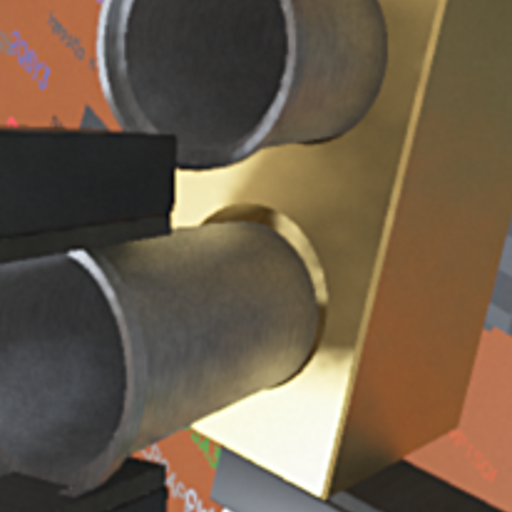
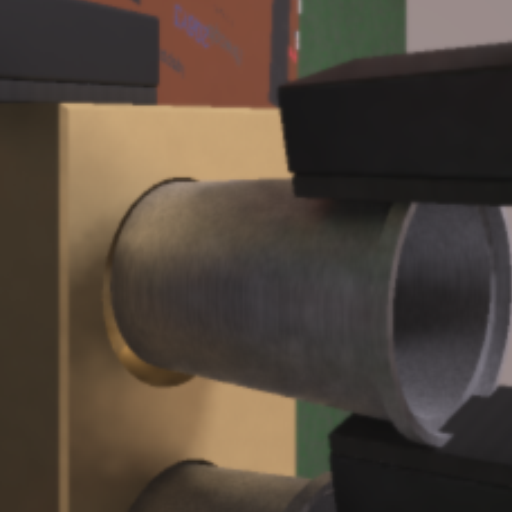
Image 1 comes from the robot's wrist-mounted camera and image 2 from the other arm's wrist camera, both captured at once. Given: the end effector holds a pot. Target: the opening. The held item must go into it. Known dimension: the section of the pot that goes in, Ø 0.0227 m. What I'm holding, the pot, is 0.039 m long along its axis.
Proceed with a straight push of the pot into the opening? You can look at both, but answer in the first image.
Yes. It's lined up and straight, so guide it straight in.
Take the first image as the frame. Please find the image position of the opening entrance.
(248, 296)
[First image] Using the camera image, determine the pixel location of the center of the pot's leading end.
(249, 304)
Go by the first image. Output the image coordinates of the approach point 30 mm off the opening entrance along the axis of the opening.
(88, 338)
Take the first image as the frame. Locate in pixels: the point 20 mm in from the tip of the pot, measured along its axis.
(148, 331)
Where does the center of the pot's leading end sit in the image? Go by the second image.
(176, 274)
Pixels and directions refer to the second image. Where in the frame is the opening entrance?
(178, 281)
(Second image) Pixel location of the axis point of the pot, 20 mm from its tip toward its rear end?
(311, 286)
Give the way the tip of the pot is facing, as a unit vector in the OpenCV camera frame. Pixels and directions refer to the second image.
[-0.86, 0.00, 0.51]
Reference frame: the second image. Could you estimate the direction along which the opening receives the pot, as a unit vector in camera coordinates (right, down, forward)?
[-0.86, 0.00, 0.51]
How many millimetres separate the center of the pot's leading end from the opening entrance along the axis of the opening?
0.1 mm
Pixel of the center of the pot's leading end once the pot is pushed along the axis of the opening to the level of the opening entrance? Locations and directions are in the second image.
(176, 274)
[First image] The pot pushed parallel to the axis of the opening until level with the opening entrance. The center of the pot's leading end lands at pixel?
(249, 304)
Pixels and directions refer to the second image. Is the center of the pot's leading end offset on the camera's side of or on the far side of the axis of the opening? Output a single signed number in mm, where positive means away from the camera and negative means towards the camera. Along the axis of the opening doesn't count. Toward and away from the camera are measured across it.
-0.6
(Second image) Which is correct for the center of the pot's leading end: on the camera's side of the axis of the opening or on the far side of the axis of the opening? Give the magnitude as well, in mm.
0.6 mm to the camera's side
